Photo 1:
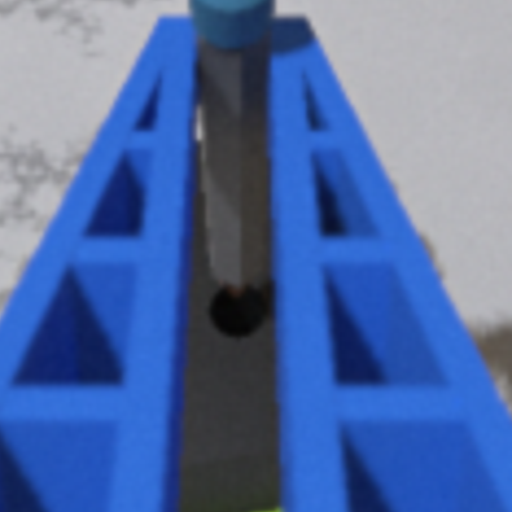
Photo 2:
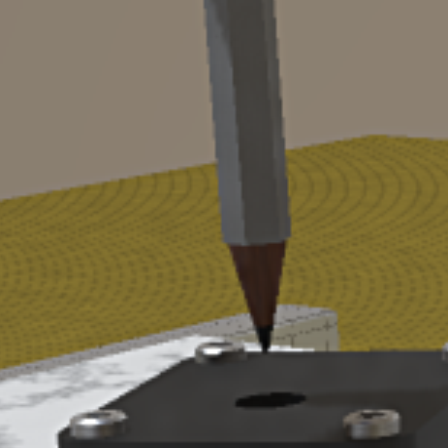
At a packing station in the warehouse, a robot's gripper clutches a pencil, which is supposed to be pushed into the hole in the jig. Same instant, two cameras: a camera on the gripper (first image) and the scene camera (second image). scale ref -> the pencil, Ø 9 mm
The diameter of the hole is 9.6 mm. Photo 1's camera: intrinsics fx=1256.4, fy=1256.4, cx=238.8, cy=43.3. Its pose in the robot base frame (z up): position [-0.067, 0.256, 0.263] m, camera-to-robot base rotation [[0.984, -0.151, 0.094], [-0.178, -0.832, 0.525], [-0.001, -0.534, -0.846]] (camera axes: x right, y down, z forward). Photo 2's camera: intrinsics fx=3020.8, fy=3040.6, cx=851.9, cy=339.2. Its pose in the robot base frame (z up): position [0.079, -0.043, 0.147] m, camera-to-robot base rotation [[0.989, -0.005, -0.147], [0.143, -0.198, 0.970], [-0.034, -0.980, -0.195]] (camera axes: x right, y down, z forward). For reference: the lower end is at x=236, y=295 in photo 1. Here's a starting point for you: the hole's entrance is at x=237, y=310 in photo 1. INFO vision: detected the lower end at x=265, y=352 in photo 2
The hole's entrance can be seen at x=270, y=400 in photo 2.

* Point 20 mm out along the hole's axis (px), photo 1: x=237, y=263
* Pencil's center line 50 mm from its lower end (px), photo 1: x=234, y=152
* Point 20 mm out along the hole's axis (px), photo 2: x=259, y=249
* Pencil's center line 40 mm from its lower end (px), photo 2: x=242, y=44
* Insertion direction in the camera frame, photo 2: [0.03, 0.98, 0.20]
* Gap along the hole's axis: 6.4 mm
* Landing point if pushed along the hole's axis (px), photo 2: x=269, y=400
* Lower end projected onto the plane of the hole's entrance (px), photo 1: x=236, y=309
